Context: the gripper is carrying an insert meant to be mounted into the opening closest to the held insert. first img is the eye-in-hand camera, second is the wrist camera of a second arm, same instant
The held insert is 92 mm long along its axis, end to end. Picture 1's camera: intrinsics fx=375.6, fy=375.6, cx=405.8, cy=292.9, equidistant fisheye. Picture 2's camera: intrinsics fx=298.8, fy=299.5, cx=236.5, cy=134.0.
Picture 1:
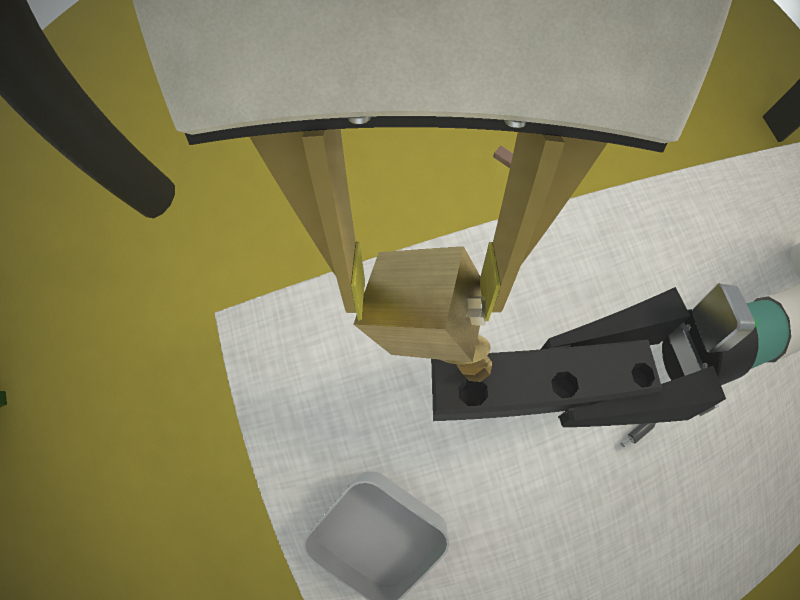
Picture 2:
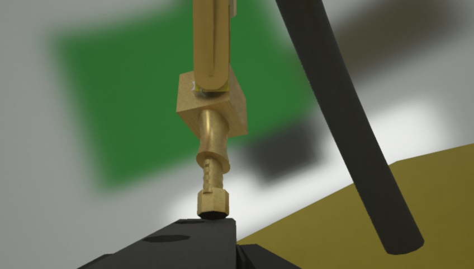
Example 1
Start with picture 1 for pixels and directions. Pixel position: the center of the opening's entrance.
x=473, y=392
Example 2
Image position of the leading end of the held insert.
x=478, y=368
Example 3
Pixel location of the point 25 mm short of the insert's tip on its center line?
x=464, y=352
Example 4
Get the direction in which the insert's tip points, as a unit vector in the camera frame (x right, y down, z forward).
[0.45, 0.50, 0.74]
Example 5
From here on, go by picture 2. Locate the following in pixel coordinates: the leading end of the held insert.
x=213, y=215
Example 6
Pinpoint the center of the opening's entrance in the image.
x=189, y=222
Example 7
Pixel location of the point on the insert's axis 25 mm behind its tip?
x=213, y=173
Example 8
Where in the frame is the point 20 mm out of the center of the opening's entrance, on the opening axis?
x=190, y=185
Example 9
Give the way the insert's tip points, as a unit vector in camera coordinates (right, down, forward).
[0.03, 0.85, -0.53]
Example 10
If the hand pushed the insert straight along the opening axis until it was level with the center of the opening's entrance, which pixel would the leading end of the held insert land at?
x=213, y=222
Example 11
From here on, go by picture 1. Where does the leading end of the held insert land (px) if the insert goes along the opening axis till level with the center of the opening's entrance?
x=477, y=370
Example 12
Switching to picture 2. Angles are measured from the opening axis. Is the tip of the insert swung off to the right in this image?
No.
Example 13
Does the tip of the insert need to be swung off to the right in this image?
Yes.
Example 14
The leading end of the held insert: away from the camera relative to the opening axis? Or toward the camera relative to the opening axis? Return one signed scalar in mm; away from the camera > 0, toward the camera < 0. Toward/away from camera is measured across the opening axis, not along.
-5.1
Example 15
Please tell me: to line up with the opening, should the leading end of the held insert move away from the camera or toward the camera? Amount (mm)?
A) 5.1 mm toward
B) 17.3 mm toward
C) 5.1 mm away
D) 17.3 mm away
C
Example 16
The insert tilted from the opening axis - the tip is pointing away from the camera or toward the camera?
Toward
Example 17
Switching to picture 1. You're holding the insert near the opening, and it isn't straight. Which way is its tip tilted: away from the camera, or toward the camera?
away
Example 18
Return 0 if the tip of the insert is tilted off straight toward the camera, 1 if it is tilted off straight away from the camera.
1
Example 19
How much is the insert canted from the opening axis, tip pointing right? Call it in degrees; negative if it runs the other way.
21
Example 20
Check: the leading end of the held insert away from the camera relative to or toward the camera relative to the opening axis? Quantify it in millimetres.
13.7 mm away
